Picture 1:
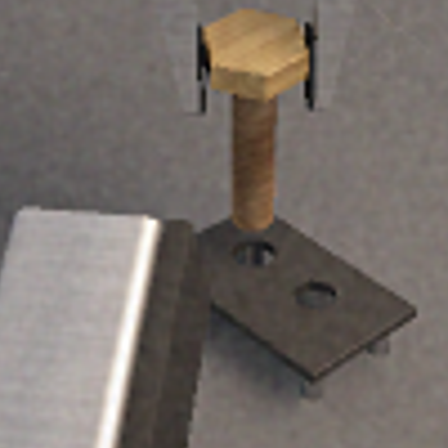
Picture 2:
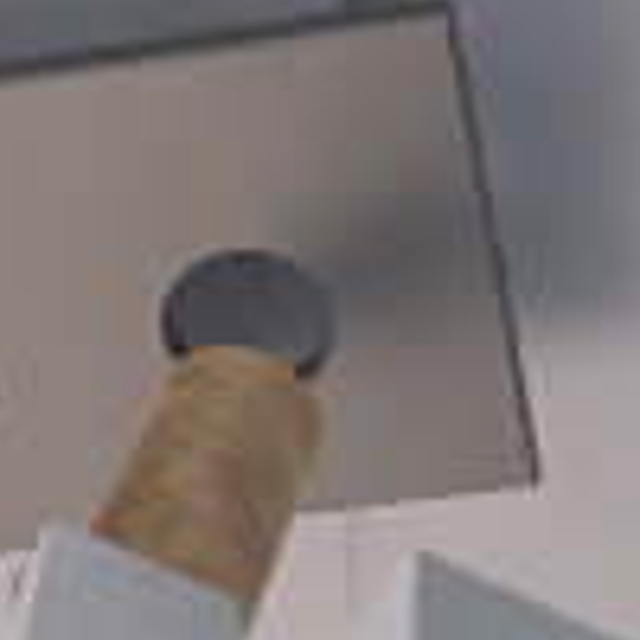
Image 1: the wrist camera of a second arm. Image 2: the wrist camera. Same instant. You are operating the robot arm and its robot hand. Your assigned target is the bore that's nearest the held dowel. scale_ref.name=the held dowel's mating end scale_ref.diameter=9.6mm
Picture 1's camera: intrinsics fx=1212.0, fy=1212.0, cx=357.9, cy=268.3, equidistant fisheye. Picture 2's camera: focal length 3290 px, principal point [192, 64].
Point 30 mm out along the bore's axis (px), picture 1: [252, 142]
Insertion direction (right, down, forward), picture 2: [0.08, -0.45, 0.89]

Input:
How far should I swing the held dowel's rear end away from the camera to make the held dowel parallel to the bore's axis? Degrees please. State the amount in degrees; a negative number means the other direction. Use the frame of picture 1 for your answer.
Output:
9

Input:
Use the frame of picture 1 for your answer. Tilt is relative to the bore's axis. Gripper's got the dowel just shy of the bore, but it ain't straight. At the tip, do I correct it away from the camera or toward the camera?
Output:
Toward
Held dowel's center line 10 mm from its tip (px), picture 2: [200, 507]
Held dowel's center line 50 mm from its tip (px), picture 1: [255, 40]
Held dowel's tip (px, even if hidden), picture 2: [241, 415]
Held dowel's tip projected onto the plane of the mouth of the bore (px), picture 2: [251, 324]

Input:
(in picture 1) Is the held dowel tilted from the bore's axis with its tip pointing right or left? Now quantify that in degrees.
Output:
Left, 1 deg
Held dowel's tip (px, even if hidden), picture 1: [252, 219]
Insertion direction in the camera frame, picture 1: [-0.04, 0.78, 0.63]
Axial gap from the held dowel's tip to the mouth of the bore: 9.5 mm
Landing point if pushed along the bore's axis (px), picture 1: [252, 252]
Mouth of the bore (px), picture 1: [253, 252]
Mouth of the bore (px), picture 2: [248, 325]
